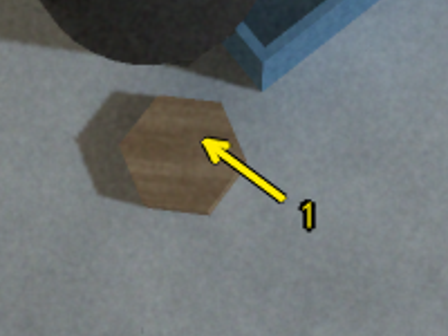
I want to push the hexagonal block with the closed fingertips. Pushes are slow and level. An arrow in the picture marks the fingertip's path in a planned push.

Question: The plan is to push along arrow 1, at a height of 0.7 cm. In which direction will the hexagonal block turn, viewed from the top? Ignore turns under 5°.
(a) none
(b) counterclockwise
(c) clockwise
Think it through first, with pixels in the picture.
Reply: The push goes from (281, 198) to (206, 142).
In the picture, it goes mostly left.
The center of mass is at (184, 156).
The push's line passes above the center of mass.
Pushing left, above the center of mass, turns it counterclockwise.
Answer: b
